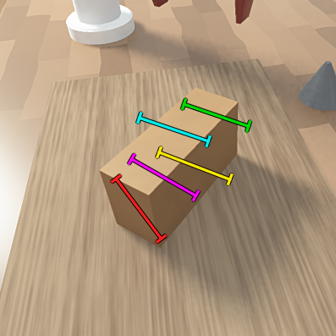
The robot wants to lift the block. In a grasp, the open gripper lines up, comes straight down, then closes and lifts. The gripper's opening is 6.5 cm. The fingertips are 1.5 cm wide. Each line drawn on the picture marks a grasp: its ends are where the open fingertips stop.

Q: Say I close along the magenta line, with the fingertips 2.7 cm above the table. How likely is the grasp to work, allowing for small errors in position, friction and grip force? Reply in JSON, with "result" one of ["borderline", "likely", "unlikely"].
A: {"result": "likely"}
